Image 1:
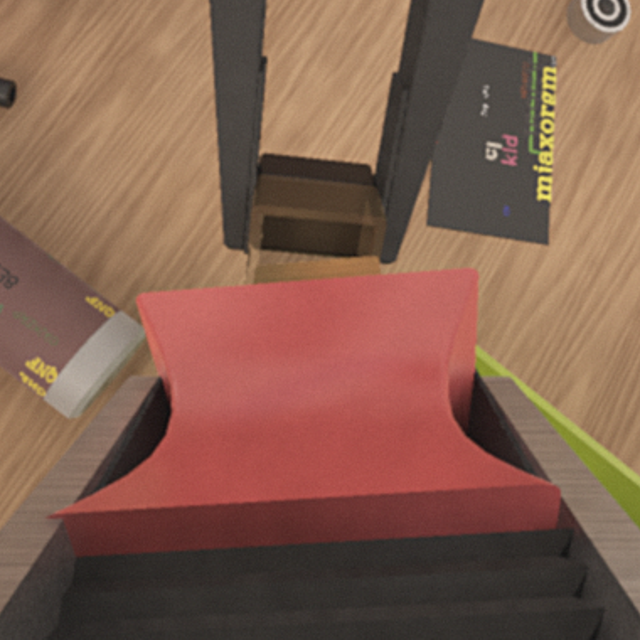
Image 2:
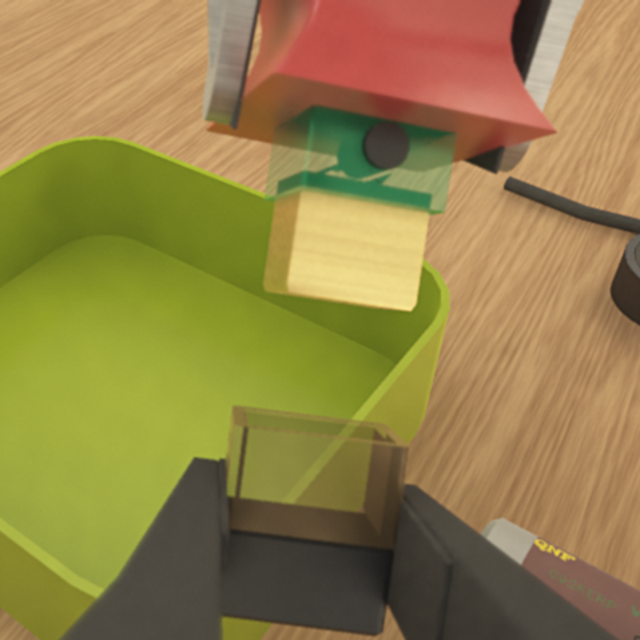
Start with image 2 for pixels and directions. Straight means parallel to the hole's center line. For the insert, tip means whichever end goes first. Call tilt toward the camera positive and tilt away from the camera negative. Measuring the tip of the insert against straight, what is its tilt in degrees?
+4°

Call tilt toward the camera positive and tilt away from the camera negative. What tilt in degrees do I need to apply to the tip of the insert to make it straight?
-4°

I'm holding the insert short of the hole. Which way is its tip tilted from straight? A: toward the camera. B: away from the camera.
A

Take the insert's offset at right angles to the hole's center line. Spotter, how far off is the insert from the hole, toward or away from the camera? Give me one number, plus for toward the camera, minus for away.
+4.4 mm

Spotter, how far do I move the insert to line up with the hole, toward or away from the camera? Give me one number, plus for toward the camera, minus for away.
-4.4 mm

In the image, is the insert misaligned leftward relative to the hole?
No

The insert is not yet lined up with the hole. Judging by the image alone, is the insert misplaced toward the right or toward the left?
Toward the right

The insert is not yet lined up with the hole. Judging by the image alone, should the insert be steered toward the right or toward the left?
Toward the left
